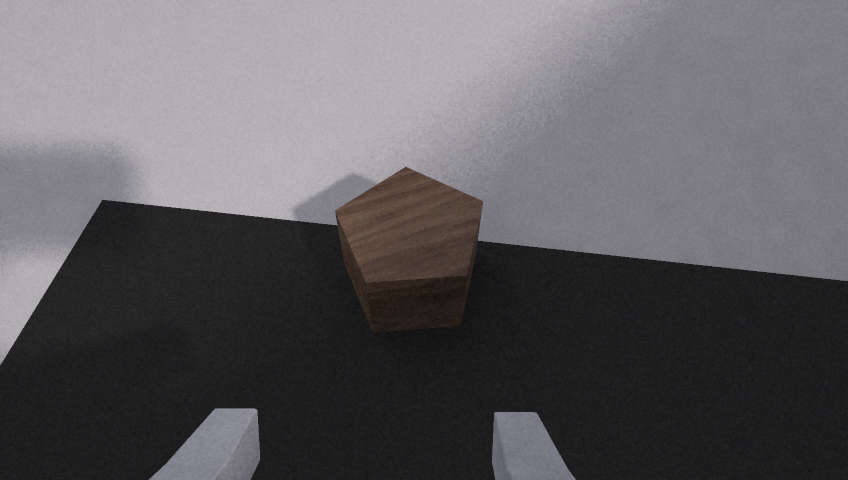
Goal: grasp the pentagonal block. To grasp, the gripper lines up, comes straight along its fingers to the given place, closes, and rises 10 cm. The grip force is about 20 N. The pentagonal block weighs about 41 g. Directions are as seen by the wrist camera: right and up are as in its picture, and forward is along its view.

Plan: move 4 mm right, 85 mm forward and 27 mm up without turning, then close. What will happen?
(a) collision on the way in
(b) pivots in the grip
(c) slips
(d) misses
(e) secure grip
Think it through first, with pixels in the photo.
Open fingertips: (336, 283) and (476, 284)
Their height above the table: 16 mm
Way in: clear.
The fingers overlap it by 21 mm from their tips.
Width at the pads: 42 mm
Once gripped, the pads press on it about 20° from head-on.
Weight: about 41 g
Center of mass: (411, 253)
The pads can hold that.
Answer: e

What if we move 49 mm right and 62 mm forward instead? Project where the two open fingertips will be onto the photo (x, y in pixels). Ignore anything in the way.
(462, 371) and (619, 373)

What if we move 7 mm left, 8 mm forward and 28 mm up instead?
(241, 306) and (460, 309)

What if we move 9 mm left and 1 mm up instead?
(218, 428) and (452, 431)

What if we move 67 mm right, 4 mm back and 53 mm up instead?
(564, 196) and (806, 199)

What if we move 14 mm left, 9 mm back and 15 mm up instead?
(177, 378) and (429, 381)

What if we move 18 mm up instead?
(258, 353) and (493, 356)
